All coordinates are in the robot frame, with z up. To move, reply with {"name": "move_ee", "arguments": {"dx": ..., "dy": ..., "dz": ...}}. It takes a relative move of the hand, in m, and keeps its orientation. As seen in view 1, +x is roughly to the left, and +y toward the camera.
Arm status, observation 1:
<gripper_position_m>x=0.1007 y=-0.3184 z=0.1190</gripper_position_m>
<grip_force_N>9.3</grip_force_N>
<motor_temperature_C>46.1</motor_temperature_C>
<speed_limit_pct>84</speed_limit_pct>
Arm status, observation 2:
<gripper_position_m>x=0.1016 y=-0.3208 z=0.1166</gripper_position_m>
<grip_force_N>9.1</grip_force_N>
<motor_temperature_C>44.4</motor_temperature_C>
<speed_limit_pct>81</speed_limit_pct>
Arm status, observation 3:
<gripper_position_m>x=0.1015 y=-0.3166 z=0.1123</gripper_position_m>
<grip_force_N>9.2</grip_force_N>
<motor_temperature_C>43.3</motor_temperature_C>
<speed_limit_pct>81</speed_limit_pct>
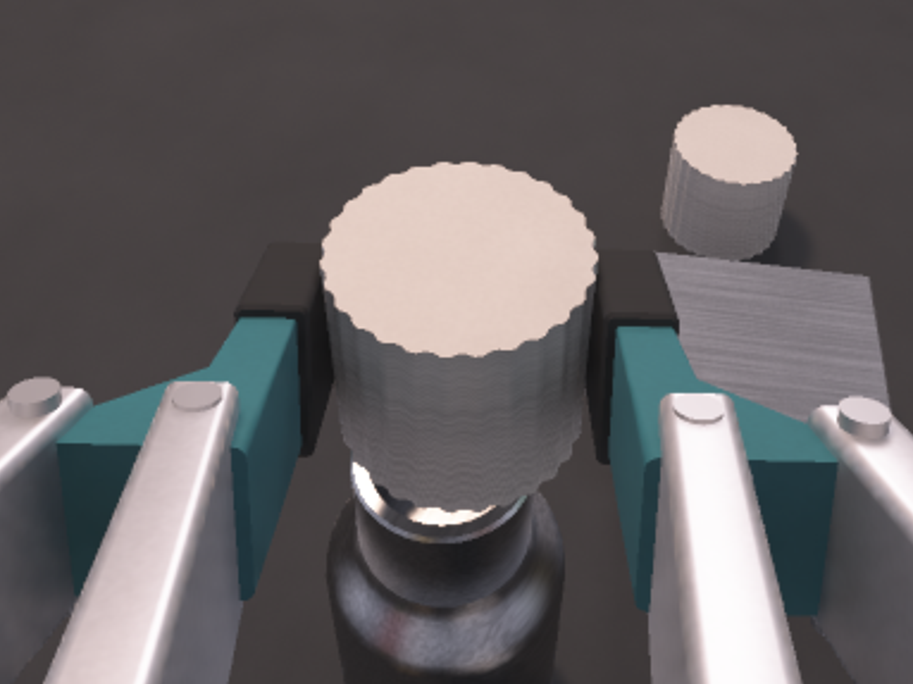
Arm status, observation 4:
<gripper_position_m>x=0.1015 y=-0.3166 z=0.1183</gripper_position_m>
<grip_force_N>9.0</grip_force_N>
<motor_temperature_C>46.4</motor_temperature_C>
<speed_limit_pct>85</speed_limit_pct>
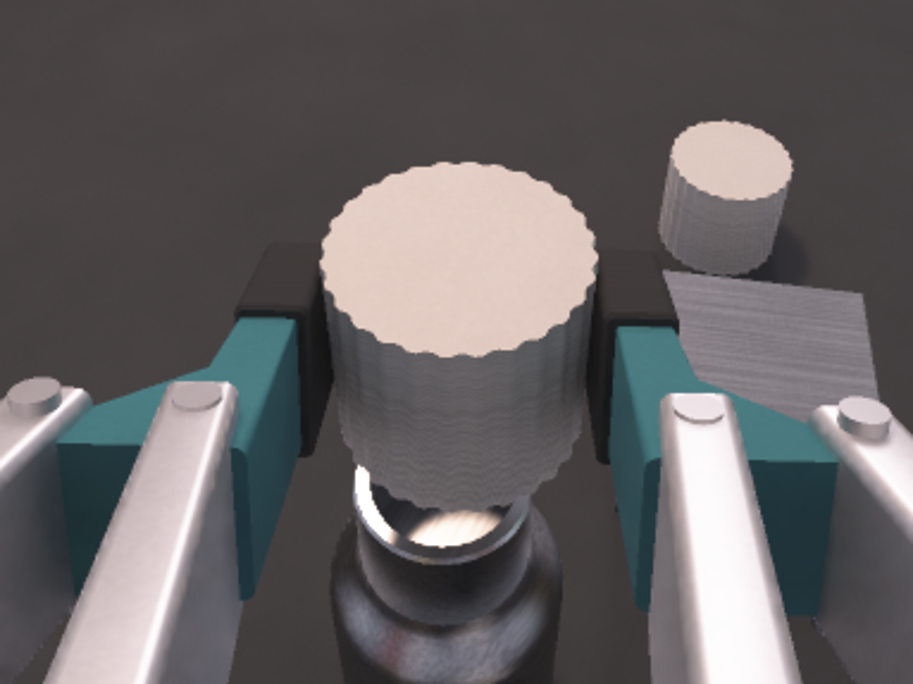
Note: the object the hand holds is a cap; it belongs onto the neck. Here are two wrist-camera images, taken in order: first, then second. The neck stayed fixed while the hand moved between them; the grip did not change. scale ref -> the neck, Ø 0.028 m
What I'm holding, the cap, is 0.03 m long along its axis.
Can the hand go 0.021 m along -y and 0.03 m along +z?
{"name": "move_ee", "arguments": {"dx": 0.0000, "dy": -0.0210, "dz": 0.0300}}

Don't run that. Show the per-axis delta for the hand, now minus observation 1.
x=0.0008 y=0.0018 z=-0.0007
